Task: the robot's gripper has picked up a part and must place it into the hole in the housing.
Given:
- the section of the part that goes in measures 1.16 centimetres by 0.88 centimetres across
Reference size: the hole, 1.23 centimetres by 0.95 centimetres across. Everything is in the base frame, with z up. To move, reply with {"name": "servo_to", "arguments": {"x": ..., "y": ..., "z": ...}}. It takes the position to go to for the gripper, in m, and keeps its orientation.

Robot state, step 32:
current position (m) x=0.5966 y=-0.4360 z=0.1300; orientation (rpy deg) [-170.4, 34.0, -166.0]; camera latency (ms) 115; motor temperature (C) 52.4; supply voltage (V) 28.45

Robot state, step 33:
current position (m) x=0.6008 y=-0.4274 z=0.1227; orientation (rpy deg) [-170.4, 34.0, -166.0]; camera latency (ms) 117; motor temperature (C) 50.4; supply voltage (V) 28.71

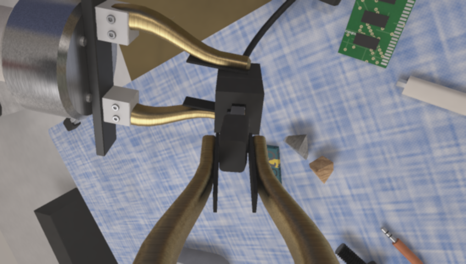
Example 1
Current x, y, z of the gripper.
x=0.6008 y=-0.4274 z=0.1227
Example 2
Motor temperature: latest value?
50.4 C
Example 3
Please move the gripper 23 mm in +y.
{"name": "servo_to", "arguments": {"x": 0.6008, "y": -0.4044, "z": 0.1227}}
